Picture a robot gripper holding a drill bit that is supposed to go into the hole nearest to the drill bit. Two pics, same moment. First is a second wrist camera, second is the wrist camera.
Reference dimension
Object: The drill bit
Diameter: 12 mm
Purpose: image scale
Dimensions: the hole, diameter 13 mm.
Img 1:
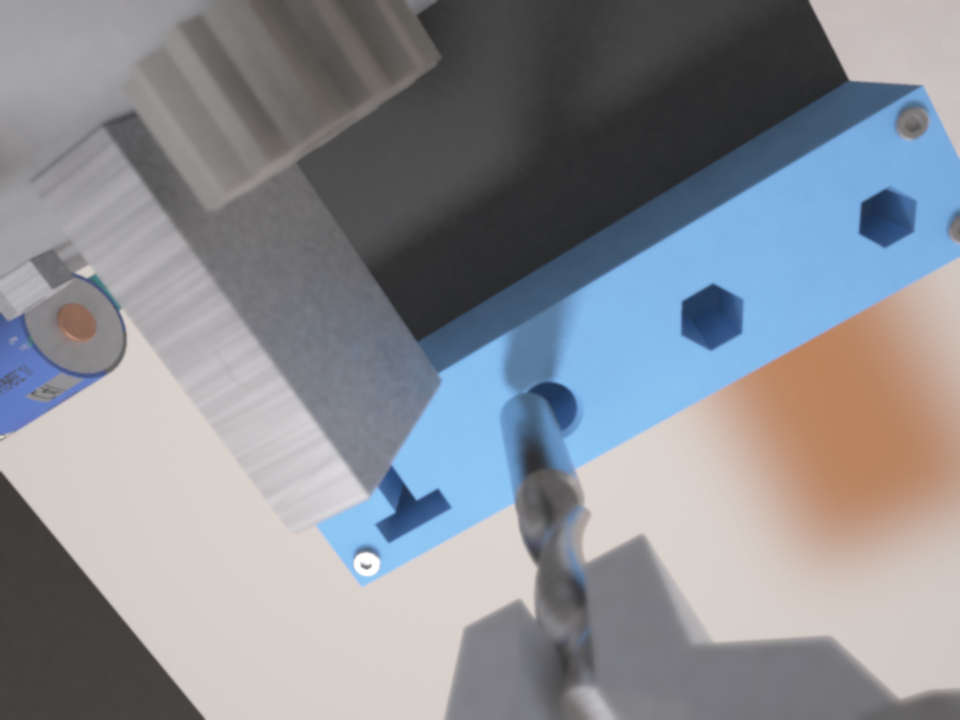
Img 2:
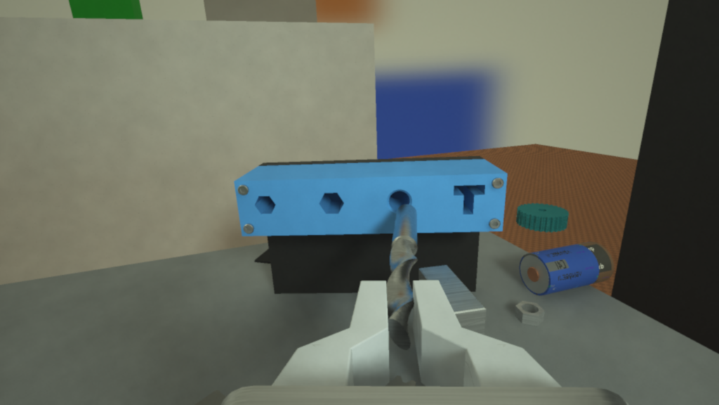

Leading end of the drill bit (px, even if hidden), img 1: [526, 417]
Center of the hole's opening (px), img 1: [549, 410]
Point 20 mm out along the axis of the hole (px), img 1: [551, 443]
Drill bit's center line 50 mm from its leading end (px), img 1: [550, 505]
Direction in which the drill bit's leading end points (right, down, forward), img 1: [-0.04, -0.24, 0.97]
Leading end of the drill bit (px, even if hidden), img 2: [406, 213]
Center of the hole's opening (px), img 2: [399, 201]
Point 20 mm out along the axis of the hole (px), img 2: [401, 212]
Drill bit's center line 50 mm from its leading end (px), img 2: [404, 249]
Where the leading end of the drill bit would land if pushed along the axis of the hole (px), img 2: [405, 208]
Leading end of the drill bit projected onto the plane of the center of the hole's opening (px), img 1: [526, 403]
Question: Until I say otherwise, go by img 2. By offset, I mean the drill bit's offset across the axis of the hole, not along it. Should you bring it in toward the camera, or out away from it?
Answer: In toward the camera
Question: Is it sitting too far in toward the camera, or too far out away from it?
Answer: Too far out away from it
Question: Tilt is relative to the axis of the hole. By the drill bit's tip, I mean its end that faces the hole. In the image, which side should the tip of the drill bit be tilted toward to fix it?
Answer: Left
